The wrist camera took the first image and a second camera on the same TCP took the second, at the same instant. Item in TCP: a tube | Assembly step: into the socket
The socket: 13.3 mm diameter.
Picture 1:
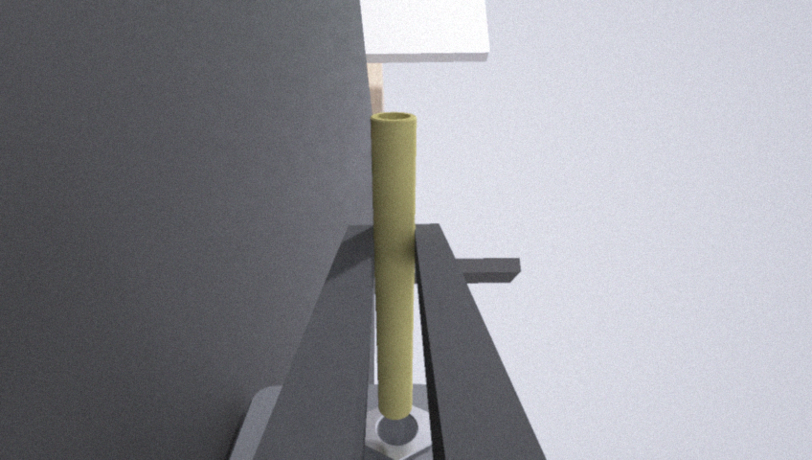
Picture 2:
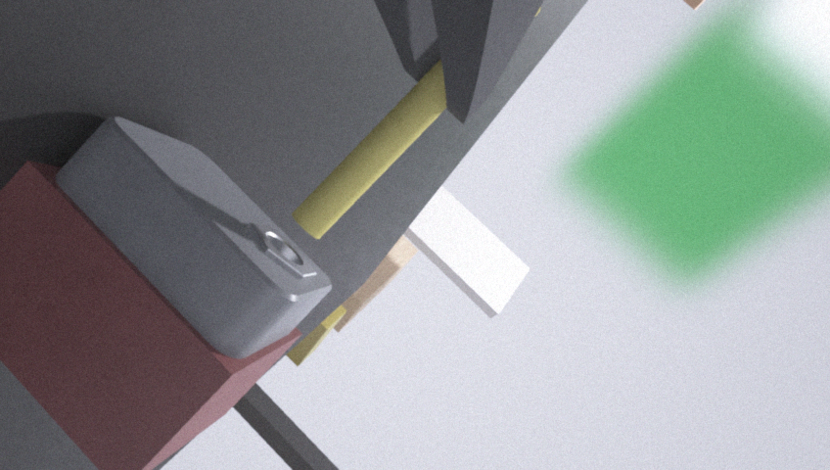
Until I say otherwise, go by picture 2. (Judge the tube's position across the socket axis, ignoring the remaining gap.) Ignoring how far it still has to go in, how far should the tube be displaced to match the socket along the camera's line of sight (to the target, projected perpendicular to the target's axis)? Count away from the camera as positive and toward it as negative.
-0.8 mm
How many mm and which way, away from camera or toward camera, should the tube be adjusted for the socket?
0.8 mm toward the camera.
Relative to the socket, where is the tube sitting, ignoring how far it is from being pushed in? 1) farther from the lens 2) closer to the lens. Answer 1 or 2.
1
